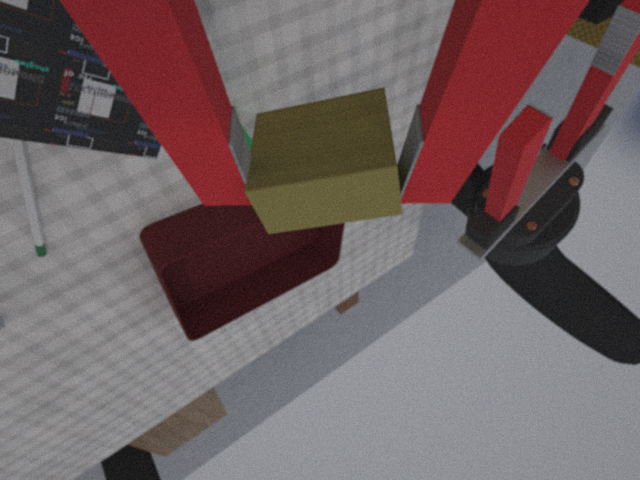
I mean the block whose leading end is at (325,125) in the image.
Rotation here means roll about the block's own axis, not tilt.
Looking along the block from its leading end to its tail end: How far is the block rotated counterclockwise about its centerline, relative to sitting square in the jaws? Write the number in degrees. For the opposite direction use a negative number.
-12
